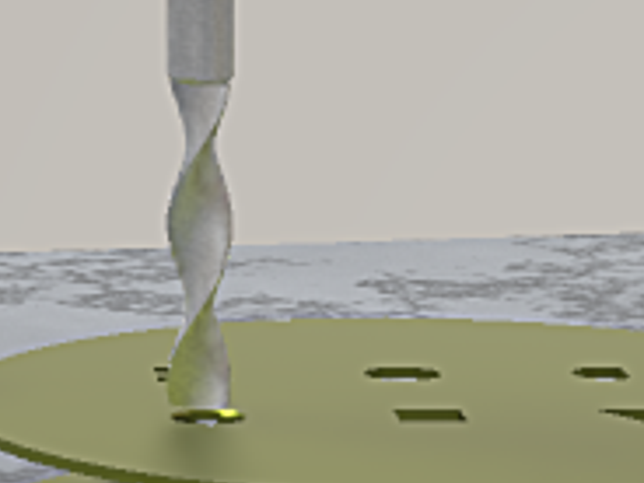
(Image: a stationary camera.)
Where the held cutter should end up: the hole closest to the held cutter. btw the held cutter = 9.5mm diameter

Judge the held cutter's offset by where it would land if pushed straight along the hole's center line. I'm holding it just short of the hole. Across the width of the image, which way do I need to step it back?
To the right.
